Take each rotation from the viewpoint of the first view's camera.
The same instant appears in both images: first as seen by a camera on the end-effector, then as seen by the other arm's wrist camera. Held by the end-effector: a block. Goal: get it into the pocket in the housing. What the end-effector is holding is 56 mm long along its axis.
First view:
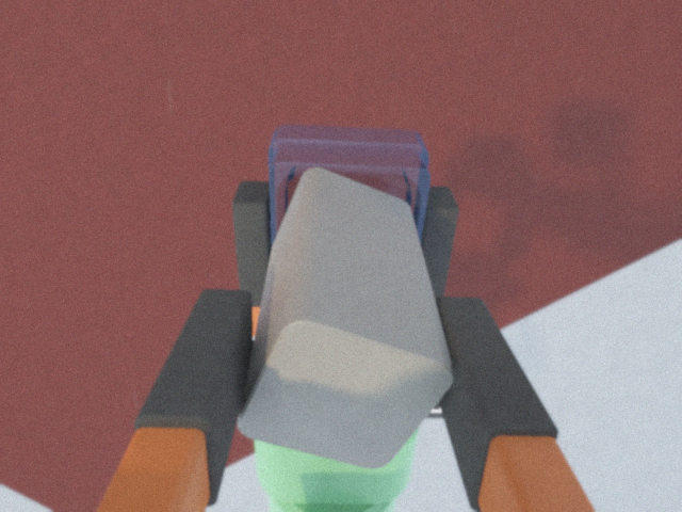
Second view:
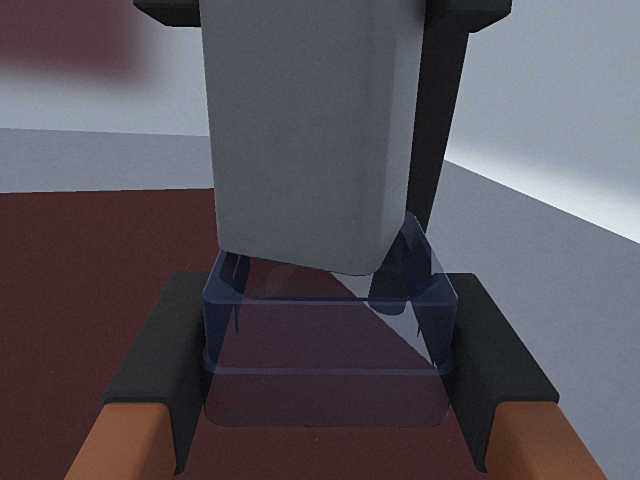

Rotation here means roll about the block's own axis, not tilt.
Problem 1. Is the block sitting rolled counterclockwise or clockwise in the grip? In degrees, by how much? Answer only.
clockwise, 21 degrees

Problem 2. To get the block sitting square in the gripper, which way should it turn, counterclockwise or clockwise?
counterclockwise

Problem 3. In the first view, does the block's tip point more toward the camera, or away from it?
away
